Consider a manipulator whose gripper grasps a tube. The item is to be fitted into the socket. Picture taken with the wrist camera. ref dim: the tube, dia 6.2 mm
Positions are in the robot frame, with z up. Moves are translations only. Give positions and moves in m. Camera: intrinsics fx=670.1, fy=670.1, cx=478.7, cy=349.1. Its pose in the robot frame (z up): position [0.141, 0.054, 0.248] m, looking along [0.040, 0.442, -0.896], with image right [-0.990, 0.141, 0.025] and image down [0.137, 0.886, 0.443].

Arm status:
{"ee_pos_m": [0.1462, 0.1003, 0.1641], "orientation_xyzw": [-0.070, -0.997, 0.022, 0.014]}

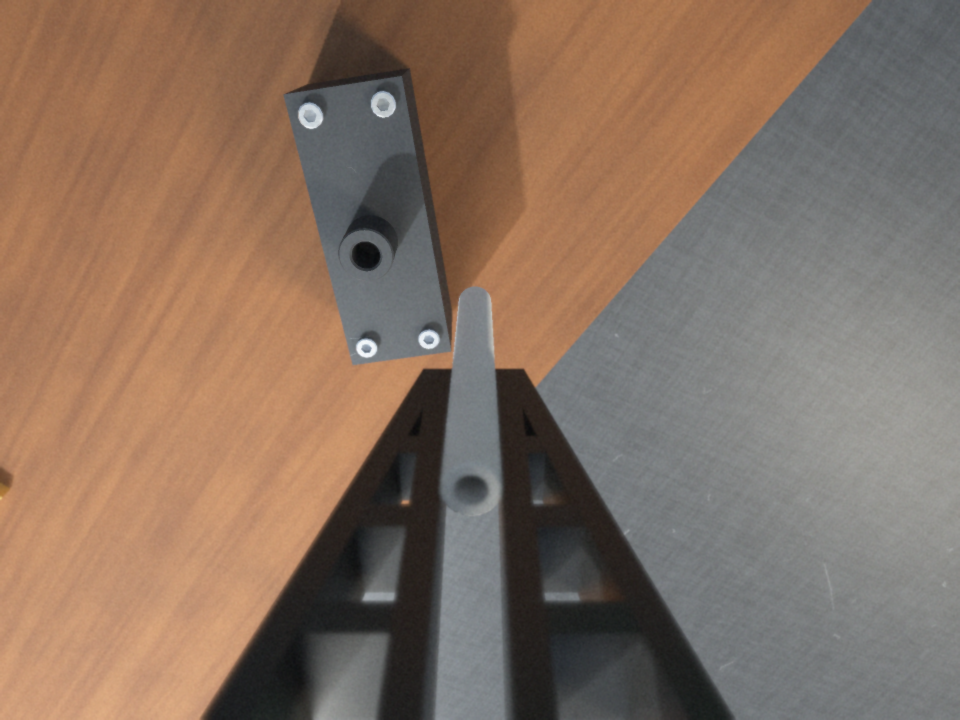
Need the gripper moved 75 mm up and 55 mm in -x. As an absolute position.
[0.0912, 0.1003, 0.2391]
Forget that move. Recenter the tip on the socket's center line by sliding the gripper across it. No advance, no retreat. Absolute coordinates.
[0.1728, 0.1010, 0.1641]
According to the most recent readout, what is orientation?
[-0.070, -0.997, 0.022, 0.014]
